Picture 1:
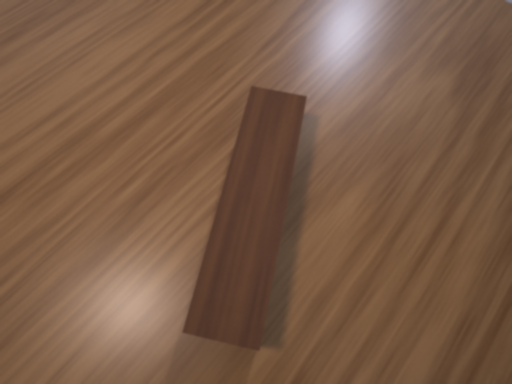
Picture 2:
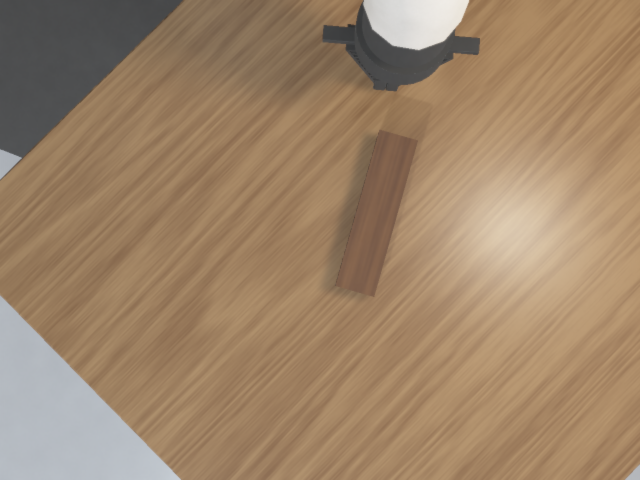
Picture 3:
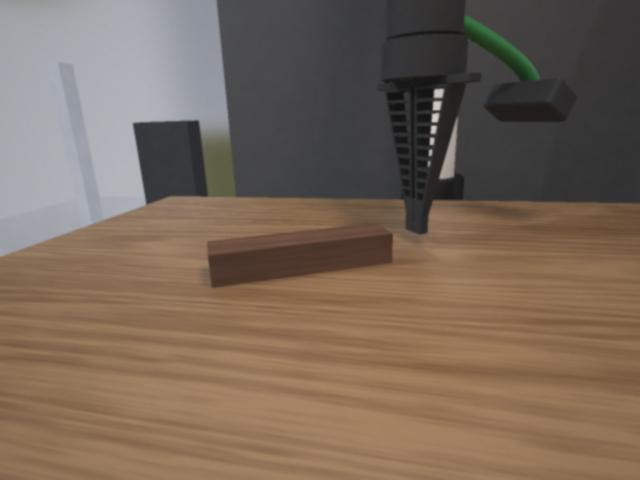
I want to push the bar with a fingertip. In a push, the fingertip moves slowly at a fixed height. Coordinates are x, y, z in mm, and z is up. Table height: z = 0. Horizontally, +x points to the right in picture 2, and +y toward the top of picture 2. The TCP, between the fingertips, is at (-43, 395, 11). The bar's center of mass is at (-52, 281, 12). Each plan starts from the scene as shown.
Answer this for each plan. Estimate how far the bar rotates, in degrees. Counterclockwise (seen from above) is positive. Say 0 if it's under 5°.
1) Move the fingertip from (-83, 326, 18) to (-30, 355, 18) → -16
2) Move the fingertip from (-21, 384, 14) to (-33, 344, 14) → 0
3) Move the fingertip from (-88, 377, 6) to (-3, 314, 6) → -44
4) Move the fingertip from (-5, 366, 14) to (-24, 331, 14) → 0
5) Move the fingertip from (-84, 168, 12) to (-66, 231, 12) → 0
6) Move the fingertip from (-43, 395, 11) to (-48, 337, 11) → 0
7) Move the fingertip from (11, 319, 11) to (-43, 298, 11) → 19
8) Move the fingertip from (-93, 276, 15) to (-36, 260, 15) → 39
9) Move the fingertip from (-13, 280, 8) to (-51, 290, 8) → 23
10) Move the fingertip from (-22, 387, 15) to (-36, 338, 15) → 0
